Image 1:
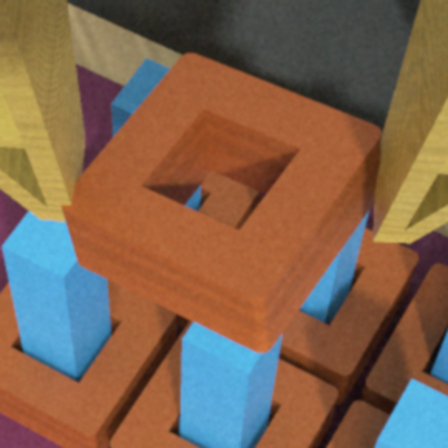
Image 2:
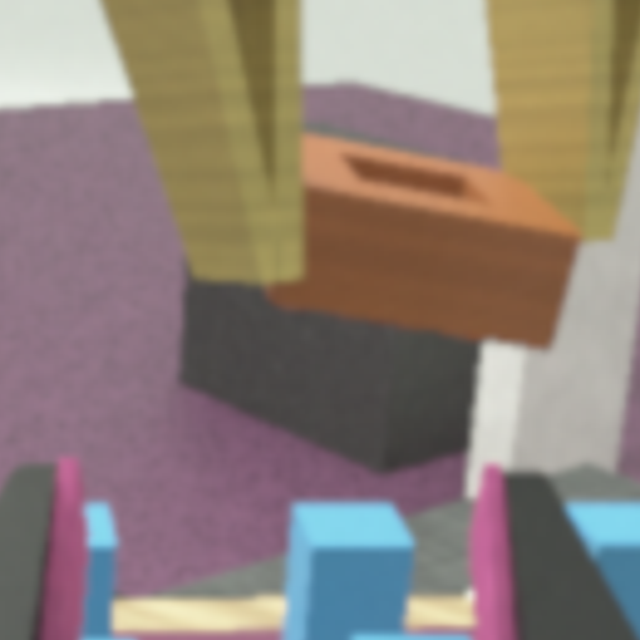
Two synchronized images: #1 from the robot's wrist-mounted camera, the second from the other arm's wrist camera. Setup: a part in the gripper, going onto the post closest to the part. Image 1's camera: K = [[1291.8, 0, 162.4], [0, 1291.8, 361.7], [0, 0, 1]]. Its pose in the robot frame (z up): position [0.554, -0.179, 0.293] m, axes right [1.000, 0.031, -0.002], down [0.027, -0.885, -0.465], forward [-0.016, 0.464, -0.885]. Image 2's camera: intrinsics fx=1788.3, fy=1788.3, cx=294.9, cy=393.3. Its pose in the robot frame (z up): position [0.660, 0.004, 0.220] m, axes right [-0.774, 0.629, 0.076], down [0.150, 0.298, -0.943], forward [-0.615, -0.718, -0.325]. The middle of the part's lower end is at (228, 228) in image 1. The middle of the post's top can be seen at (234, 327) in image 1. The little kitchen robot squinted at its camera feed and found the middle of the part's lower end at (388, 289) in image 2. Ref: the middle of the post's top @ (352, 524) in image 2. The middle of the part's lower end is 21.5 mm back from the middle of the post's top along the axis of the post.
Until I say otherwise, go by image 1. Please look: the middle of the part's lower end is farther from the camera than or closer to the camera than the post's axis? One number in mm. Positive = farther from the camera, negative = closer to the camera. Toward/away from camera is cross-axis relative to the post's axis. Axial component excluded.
-0.2
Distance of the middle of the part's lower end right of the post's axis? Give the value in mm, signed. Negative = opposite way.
-1.6
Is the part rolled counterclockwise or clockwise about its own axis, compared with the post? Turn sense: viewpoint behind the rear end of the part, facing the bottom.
clockwise
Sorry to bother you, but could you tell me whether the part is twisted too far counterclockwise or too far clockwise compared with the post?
Clockwise
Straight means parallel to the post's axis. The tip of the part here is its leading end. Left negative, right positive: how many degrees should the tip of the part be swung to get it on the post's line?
-7°
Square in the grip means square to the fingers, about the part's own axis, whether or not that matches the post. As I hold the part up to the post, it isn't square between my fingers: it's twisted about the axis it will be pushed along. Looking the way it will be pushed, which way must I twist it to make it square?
Counterclockwise
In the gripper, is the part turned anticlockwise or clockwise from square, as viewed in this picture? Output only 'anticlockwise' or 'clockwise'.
clockwise
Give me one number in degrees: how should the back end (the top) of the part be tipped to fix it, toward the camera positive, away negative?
+3°
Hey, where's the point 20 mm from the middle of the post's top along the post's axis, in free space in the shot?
(242, 235)
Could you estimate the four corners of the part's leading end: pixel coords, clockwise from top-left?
(195, 113), (383, 192), (265, 358), (73, 263)
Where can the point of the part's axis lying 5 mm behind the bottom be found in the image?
(224, 198)
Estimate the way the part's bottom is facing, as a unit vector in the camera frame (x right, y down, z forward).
[0.12, 0.52, 0.85]
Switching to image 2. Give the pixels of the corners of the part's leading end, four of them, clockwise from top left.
(239, 231), (488, 276), (555, 354), (269, 305)
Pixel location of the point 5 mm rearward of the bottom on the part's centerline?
(401, 233)
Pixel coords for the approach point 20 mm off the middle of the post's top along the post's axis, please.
(373, 308)
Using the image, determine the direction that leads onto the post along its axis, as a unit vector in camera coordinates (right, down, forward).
[-0.08, 0.94, 0.33]
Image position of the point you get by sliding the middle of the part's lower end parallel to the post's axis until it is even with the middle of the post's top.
(365, 520)
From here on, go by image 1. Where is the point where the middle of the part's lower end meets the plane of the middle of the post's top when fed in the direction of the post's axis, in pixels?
(220, 327)
